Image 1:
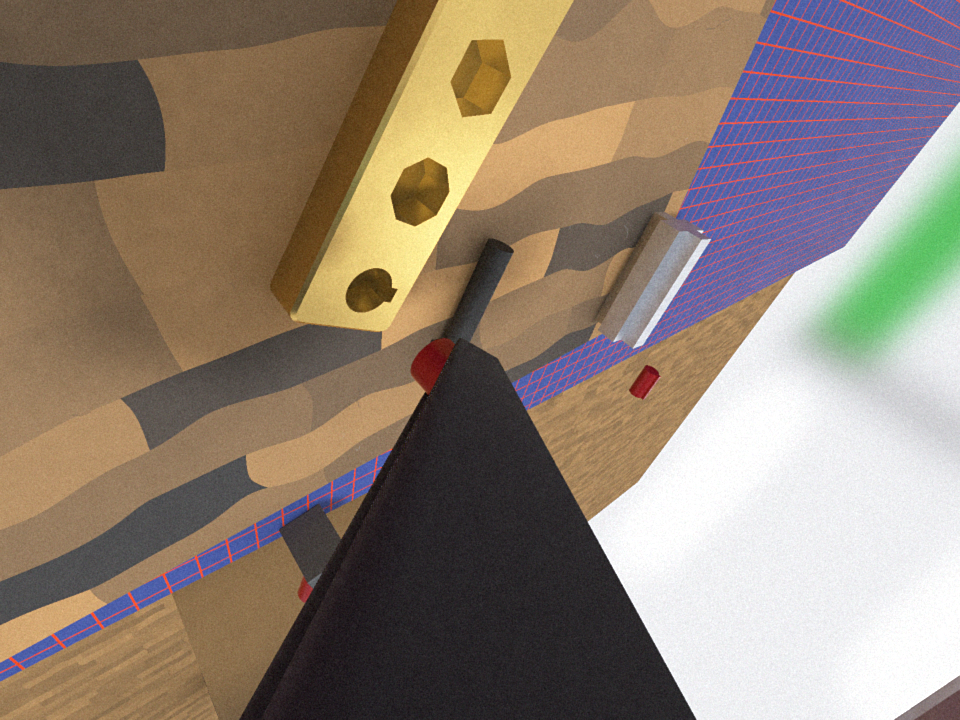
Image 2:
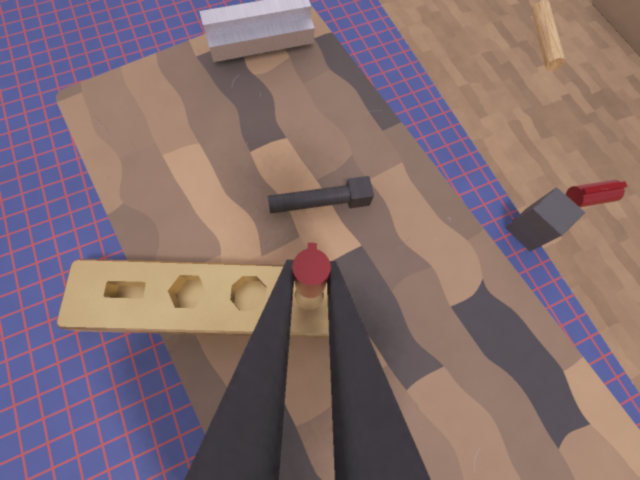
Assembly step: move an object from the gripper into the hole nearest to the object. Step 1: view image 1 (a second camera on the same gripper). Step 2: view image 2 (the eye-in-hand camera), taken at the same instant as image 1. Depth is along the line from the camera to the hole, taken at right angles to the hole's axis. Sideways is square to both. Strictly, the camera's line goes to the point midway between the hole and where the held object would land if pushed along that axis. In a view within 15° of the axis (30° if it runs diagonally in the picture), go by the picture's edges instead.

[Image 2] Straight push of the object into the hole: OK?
Yes. It's lined up and straight, so push it straight in.
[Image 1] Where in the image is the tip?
[432, 359]
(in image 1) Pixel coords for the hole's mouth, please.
[369, 290]
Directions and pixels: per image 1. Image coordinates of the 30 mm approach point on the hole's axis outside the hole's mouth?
[423, 348]
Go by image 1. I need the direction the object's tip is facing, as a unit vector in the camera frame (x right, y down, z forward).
[-0.62, -0.61, 0.48]
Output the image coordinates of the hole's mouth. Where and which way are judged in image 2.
[309, 294]
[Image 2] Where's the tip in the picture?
[310, 282]
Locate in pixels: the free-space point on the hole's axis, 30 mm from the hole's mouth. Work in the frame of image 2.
[310, 283]
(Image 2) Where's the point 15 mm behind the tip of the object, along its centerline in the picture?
[310, 275]
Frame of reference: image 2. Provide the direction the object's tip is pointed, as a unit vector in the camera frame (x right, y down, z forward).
[-0.04, 0.32, 0.95]
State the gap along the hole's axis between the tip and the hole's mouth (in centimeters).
3.5
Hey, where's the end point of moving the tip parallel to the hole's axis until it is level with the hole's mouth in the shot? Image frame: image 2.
[309, 295]
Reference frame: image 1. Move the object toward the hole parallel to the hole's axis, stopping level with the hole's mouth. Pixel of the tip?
[368, 290]
